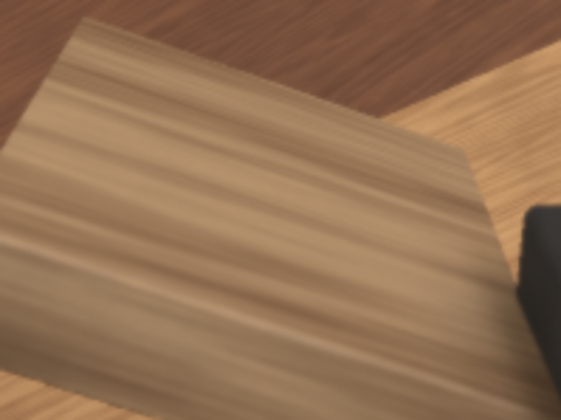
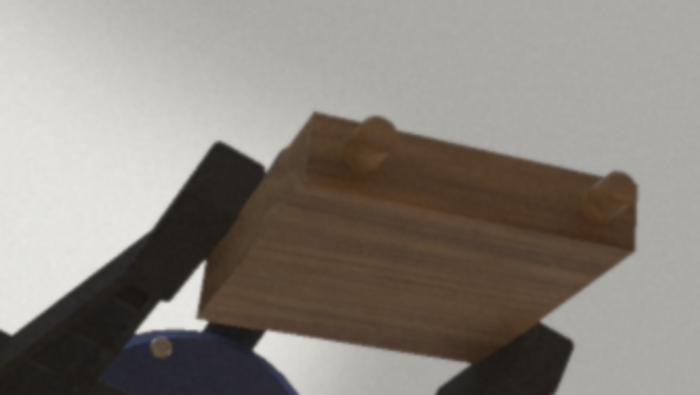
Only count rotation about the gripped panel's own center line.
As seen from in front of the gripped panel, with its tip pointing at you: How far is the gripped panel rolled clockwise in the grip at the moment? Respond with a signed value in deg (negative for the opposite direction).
-19
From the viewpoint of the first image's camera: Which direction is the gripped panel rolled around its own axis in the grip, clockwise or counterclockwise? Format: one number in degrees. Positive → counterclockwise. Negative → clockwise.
-19
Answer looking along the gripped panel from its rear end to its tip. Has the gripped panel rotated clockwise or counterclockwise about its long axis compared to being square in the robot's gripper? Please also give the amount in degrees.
19° clockwise
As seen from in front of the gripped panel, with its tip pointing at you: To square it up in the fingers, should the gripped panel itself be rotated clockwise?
yes
